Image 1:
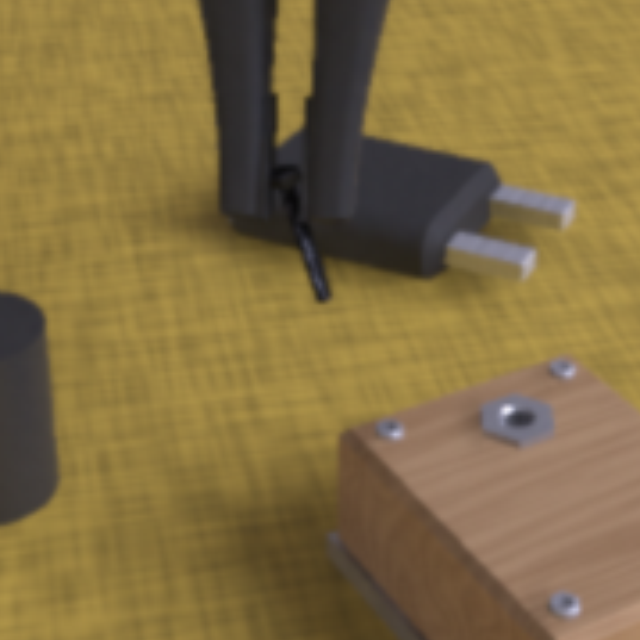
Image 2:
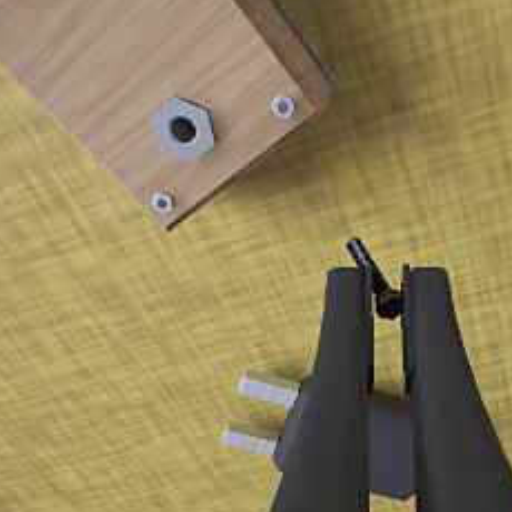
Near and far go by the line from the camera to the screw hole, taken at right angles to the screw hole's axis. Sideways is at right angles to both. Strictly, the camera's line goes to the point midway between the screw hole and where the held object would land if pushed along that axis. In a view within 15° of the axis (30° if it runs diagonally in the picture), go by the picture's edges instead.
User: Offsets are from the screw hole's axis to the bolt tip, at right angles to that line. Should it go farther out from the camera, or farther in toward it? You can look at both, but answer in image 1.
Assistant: Farther in toward the camera, 21.6 mm.

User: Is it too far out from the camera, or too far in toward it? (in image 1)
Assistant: Too far out from the camera, 21.6 mm.

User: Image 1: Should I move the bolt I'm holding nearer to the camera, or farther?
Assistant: I should move it nearer.

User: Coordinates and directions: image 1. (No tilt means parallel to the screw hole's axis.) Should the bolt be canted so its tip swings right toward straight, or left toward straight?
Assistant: Left

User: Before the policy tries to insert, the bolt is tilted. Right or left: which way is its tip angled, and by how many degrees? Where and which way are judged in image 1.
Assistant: Right, 16 degrees

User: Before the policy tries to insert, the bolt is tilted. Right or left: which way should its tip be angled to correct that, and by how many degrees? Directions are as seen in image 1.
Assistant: Left, 16 degrees

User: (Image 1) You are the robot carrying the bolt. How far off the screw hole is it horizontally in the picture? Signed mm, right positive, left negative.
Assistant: -29.5 mm

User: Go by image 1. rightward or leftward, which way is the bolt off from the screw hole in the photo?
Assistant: leftward
